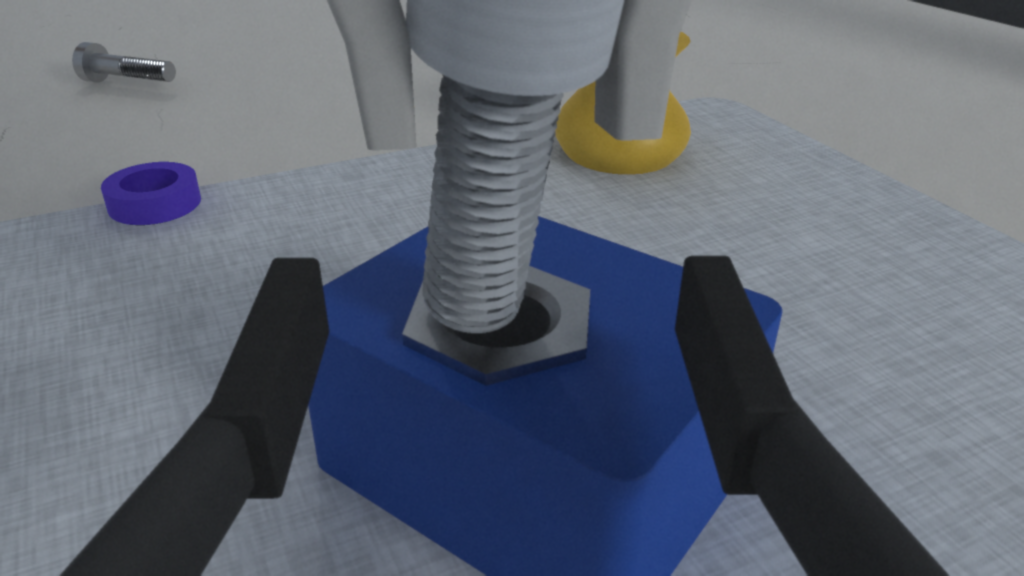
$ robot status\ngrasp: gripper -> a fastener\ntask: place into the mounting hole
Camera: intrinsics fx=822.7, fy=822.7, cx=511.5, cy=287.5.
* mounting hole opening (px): [500, 310]
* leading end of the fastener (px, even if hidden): [471, 298]
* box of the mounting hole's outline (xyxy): [449, 283, 550, 341]
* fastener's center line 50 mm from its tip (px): [503, 74]
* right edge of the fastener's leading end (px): [517, 302]
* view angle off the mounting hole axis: 55.6 degrees
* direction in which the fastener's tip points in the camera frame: [-0.13, 0.71, 0.69]
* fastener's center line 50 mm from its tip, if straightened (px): [466, 46]
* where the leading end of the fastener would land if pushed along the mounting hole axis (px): [472, 308]
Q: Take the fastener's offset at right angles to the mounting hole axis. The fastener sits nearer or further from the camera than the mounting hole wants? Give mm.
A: Further, 1.0 mm.
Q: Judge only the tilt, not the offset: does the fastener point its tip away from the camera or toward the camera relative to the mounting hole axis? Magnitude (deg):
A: away, 11.9 degrees
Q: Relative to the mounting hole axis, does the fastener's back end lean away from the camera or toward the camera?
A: toward
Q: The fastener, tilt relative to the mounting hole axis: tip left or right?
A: left
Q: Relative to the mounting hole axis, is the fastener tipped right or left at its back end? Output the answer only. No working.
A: right
